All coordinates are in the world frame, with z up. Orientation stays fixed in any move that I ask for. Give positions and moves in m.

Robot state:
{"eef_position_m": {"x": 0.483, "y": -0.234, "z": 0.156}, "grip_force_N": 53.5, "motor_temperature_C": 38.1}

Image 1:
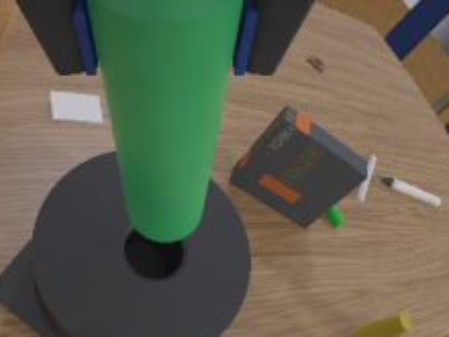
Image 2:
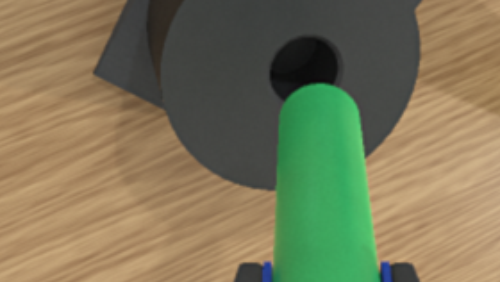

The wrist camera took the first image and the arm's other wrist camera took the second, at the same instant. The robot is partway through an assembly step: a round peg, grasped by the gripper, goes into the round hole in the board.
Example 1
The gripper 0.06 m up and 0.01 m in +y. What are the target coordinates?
{"x": 0.483, "y": -0.224, "z": 0.216}
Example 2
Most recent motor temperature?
38.1 C
